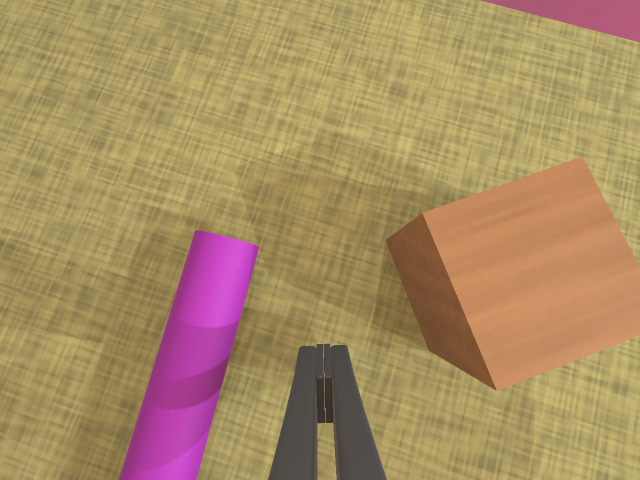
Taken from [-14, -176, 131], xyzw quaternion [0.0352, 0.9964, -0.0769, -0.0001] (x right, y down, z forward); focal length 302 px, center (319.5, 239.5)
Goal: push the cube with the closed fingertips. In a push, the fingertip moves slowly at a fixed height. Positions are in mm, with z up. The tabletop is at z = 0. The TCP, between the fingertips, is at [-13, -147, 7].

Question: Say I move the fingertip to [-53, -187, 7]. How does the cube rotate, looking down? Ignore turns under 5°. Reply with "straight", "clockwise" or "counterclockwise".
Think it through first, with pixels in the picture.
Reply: The push goes from [323, 363] to [413, 254].
In the picture, it goes mostly up.
The center of mass is at [491, 271]. Projected to the push's height, it's at [467, 273].
The push's line passes left of the center of mass.
Pushing up, left of the center of mass, turns it clockwise.
Answer: clockwise
